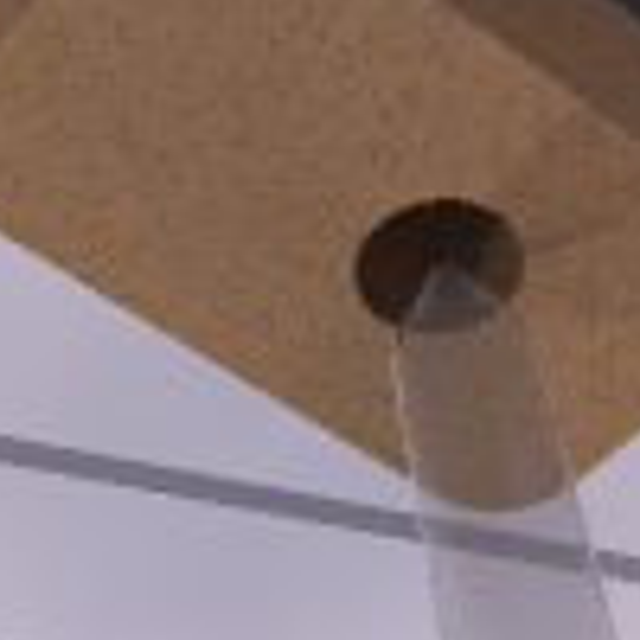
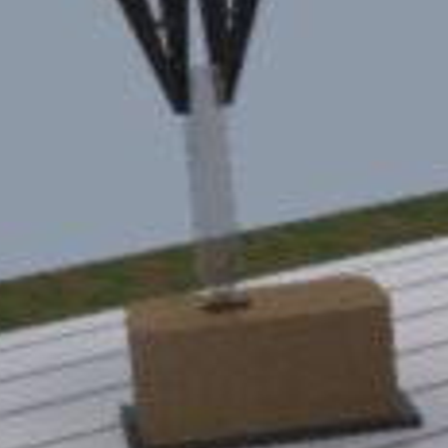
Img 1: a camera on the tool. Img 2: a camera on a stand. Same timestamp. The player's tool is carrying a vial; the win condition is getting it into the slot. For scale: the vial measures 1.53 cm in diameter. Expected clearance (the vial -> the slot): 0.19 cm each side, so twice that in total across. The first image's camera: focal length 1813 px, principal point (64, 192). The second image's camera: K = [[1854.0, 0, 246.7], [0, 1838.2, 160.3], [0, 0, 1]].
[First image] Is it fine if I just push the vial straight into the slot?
Yes. It's lined up and straight, so slide it straight in.
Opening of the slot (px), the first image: (438, 268)
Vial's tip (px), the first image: (445, 276)
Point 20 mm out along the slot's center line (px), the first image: (464, 384)
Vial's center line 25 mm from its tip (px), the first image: (479, 425)
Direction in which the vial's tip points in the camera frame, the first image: [0.04, -0.57, 0.82]
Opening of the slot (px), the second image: (226, 306)
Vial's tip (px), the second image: (223, 306)
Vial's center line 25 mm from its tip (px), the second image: (216, 238)
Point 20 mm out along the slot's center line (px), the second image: (221, 252)
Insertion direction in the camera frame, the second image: [0.09, 0.98, 0.15]
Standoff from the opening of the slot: 0.2 mm
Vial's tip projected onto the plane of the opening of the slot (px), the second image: (223, 306)
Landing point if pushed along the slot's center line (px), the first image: (445, 276)
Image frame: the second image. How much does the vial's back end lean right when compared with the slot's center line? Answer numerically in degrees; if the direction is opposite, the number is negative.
0
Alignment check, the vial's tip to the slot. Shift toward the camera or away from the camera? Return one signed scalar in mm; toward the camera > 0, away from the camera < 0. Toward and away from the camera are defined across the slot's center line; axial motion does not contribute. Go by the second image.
+0.2
